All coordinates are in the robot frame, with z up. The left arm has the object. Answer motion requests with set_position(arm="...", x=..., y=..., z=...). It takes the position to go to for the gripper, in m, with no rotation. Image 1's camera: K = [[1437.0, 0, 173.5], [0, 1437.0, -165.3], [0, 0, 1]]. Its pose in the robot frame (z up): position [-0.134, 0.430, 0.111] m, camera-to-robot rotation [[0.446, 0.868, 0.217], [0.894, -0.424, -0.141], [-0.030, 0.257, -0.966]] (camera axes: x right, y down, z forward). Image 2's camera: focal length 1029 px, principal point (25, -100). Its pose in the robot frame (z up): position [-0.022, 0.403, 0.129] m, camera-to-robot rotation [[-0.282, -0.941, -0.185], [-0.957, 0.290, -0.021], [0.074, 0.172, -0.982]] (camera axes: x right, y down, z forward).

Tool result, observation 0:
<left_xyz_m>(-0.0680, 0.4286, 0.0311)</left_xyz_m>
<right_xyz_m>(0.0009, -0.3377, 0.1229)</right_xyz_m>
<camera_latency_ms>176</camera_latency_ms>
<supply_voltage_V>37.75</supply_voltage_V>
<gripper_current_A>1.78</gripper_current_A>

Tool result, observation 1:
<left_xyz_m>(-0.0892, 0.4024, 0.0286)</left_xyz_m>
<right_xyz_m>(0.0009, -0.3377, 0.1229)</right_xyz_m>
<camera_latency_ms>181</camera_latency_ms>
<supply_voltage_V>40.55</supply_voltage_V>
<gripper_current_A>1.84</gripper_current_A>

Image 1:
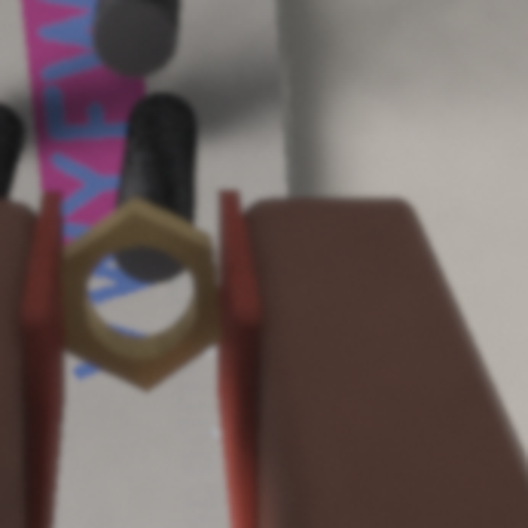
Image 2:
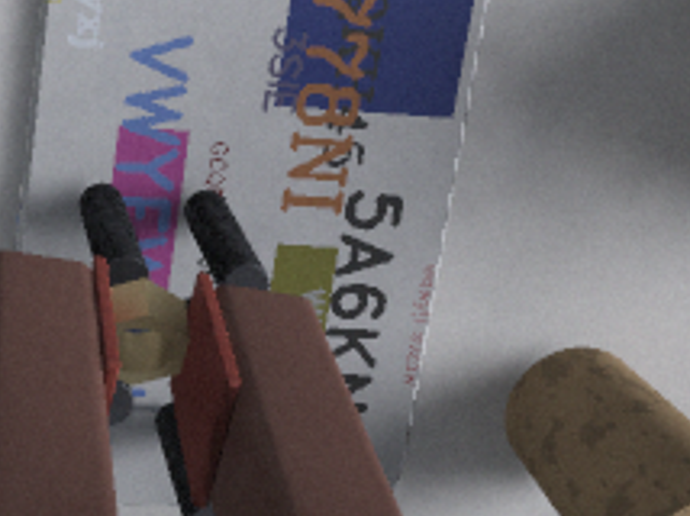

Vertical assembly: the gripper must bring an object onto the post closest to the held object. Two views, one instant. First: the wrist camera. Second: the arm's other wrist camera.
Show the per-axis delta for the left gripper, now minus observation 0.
(-0.0212, -0.0262, -0.0025)
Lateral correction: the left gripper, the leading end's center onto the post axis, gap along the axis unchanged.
set_position(arm="left", x=-0.0884, y=0.4026, z=0.0286)
